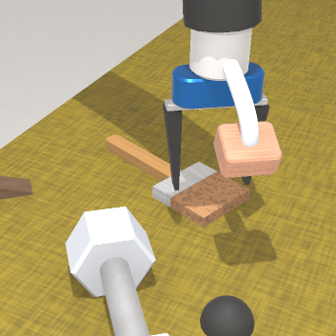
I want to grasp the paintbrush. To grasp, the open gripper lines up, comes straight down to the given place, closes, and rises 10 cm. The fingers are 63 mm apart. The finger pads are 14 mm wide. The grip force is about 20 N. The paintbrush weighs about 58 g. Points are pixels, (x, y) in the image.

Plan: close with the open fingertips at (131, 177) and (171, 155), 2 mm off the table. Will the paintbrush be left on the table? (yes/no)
no
